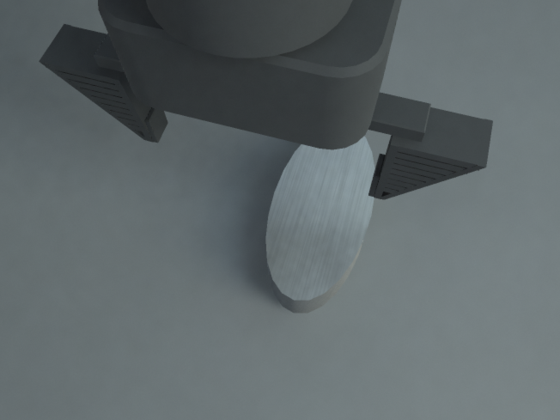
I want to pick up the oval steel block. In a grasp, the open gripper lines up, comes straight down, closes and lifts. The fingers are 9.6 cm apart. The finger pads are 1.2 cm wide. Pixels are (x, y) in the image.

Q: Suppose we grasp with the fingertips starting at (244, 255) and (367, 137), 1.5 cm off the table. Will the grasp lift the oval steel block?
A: No
